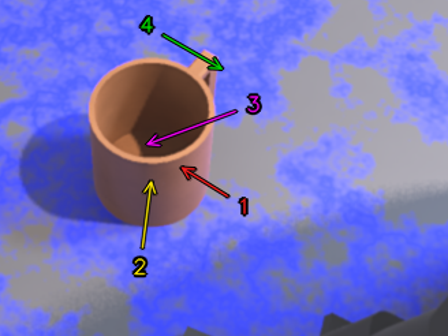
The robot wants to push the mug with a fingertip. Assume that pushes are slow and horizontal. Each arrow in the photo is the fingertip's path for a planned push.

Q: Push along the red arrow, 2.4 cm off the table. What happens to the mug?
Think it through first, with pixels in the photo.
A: The push goes from (227, 196) to (182, 168).
In the photo, it goes mostly left.
The center of mass is at (156, 143). Projected to the push's height, it's at (156, 152).
The push's line passes through the center of mass.
Pushing left, through the center of mass, slides it with almost no turn.
Answer: It slides along with almost no turn.
